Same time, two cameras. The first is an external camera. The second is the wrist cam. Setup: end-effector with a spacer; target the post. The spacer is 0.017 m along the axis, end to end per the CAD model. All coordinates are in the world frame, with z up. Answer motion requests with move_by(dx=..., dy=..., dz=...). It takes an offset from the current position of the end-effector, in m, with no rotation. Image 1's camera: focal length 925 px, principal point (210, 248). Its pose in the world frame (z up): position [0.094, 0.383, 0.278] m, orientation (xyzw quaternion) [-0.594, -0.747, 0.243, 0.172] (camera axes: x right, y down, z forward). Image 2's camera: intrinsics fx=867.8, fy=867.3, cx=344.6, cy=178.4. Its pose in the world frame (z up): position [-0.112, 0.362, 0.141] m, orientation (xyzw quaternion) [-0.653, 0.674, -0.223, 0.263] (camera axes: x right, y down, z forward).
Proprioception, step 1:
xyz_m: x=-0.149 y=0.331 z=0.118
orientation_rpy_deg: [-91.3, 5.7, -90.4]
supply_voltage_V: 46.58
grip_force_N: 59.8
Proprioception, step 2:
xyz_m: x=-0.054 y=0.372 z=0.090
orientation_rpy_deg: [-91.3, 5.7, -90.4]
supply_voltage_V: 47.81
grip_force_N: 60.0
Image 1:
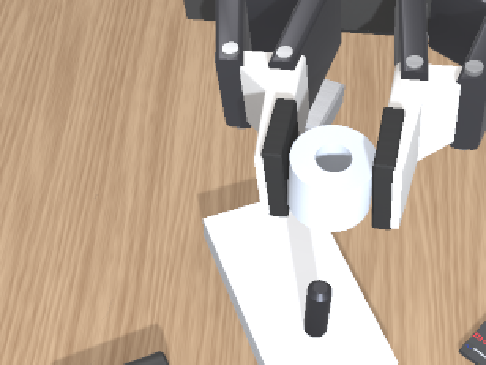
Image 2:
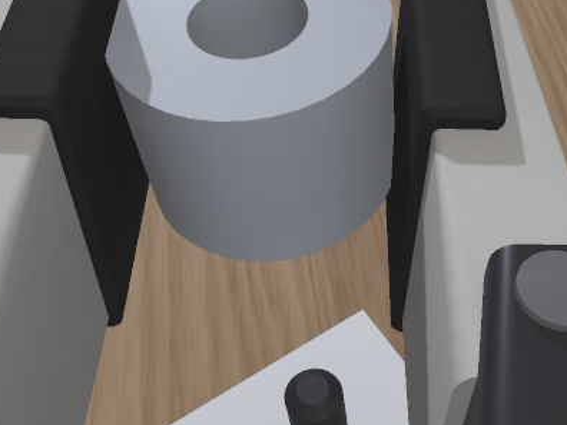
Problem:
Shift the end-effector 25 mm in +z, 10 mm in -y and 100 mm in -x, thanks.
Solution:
move_by(dx=-0.100, dy=-0.010, dz=0.025)
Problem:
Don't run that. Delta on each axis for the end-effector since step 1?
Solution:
x=0.095 y=0.041 z=-0.028
